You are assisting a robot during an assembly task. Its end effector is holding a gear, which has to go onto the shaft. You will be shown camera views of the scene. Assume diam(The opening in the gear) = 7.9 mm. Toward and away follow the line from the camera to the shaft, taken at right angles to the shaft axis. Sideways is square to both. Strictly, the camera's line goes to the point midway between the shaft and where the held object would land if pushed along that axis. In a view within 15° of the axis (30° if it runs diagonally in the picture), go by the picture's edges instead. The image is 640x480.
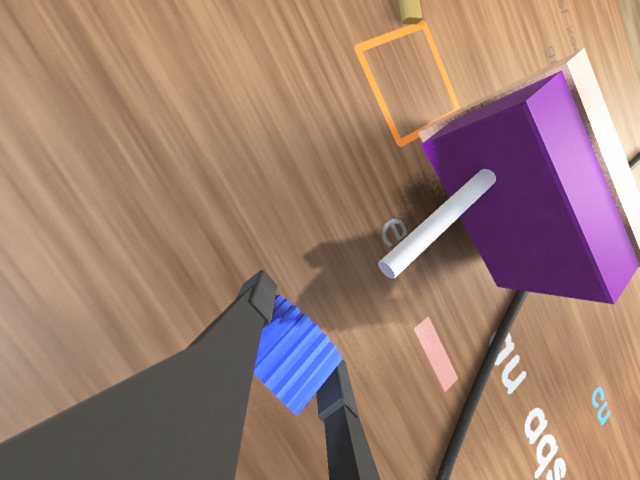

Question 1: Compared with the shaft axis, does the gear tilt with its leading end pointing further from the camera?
Yes

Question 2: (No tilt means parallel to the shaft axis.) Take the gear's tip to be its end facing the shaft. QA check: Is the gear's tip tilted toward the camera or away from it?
The tip is tilted 3° away from the camera.

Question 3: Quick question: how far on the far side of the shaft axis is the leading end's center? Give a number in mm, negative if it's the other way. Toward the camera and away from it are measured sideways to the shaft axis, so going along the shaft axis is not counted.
8.0

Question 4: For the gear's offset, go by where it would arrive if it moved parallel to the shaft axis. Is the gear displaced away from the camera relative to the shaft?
Yes

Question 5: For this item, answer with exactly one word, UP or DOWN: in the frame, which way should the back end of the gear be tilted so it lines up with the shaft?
UP

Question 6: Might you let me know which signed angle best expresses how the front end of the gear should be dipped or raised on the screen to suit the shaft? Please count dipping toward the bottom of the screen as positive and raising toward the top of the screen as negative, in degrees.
+6°
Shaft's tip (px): (386, 270)
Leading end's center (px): (306, 327)
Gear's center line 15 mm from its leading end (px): (269, 368)
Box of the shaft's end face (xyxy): [378, 261, 395, 278]
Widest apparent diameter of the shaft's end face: 22 px
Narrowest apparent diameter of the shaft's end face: 9 px
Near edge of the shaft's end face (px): (390, 267)
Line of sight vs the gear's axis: 81°
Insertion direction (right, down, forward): [0.74, -0.58, 0.33]
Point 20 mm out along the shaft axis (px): (337, 315)
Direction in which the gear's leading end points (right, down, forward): [0.66, -0.64, 0.39]
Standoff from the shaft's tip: 27.7 mm
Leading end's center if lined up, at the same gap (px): (316, 334)
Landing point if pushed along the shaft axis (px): (371, 268)
